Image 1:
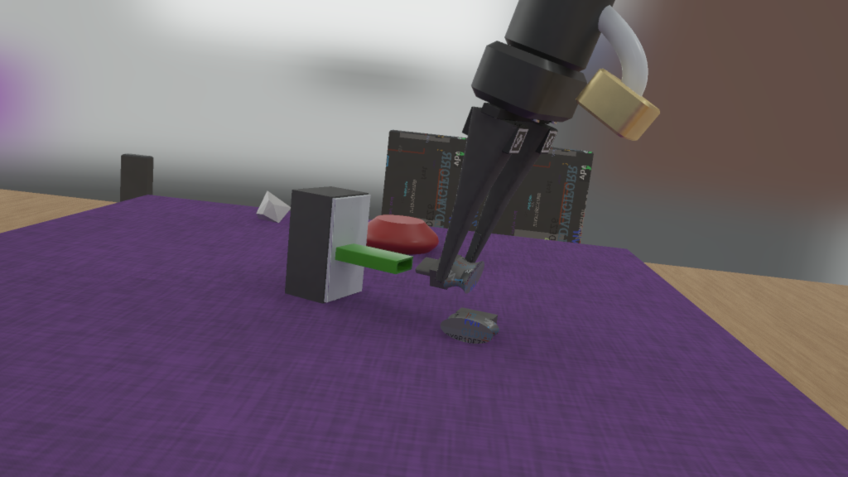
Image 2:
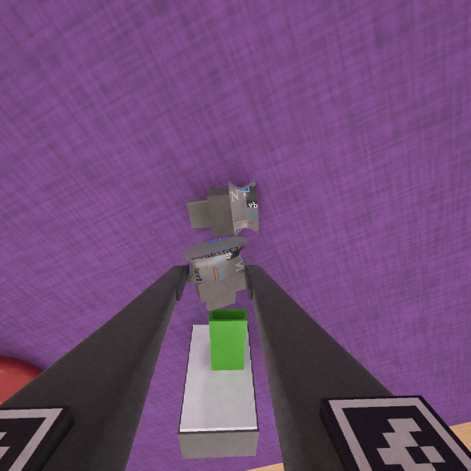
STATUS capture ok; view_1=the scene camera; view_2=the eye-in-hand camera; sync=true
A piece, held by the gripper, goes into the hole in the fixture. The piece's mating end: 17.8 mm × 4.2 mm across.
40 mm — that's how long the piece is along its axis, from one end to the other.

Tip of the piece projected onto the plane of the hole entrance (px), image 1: [407, 261]
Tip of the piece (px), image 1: [420, 264]
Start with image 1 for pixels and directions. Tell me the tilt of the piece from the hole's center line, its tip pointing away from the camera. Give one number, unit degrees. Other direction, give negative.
-4
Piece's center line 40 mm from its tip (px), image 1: [474, 276]
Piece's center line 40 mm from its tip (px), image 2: [215, 247]
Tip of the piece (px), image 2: [221, 304]
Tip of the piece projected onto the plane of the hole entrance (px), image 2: [221, 317]
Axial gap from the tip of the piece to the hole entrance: 10.7 mm
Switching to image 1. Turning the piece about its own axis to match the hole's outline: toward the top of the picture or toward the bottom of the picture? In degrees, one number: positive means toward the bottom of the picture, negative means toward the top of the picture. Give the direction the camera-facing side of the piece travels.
-19
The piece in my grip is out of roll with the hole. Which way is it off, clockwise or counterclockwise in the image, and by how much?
Counterclockwise, by 19°.
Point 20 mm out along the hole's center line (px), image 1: [429, 271]
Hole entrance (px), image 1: [404, 265]
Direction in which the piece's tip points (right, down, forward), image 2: [0.04, 0.86, 0.51]
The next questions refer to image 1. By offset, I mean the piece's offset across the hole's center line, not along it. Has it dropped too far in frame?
No
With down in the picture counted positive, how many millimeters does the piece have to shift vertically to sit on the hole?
2.8 mm
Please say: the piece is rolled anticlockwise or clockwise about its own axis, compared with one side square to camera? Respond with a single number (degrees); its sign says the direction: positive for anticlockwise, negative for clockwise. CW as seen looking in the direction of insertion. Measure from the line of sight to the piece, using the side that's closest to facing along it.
34
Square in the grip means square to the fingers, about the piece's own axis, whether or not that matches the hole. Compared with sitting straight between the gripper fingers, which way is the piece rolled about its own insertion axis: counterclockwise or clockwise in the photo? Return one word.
counterclockwise
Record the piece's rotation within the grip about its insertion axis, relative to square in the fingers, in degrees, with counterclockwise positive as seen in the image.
+19°
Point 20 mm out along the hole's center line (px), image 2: [228, 290]
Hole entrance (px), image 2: [228, 314]
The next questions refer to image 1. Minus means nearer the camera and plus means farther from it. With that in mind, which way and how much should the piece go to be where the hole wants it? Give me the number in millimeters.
-3.4 mm
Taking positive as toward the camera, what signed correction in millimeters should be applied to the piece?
+3.4 mm
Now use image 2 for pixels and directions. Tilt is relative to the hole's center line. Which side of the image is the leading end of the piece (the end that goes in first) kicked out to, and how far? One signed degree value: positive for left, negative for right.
-4°
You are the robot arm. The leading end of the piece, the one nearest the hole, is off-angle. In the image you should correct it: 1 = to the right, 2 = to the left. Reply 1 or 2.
2
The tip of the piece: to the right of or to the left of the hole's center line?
Left
